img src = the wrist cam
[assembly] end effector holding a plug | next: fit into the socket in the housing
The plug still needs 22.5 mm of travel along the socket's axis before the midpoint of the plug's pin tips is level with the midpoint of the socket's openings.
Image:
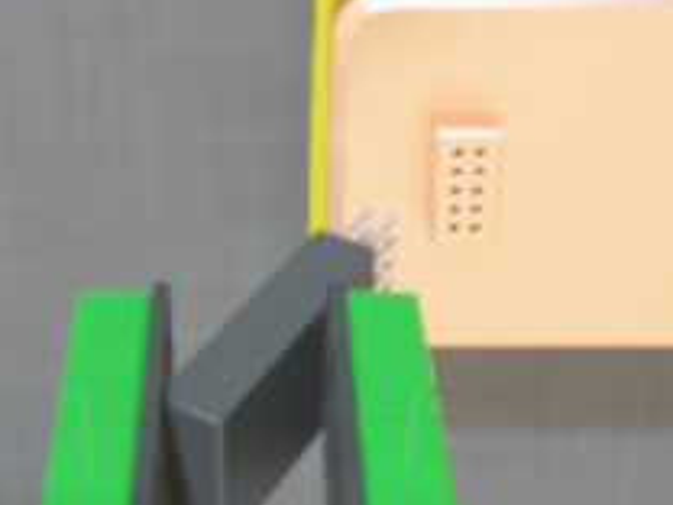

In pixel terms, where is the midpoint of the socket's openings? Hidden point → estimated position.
(466, 191)
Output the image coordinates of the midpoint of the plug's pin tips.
(380, 257)
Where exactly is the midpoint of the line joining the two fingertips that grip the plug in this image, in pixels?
(249, 369)
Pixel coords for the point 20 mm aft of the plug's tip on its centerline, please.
(280, 371)
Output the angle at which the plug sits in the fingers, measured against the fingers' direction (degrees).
31
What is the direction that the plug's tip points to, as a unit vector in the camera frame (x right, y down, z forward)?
[0.51, -0.33, 0.79]
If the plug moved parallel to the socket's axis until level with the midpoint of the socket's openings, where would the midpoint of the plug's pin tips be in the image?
(363, 145)
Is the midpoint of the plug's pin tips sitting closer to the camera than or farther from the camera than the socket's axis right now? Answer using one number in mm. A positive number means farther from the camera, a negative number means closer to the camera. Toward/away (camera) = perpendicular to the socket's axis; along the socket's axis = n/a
-9
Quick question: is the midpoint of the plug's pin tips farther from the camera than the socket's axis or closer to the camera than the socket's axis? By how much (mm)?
9 mm closer
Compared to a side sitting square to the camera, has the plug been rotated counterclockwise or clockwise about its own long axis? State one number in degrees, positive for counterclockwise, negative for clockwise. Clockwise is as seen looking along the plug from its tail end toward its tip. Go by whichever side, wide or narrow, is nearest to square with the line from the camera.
31
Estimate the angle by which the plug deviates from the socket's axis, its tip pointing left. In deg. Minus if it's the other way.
-30
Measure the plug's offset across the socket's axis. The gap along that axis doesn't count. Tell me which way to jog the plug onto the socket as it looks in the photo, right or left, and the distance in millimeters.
Right, 11 millimeters
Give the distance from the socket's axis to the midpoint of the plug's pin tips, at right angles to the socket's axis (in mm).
14
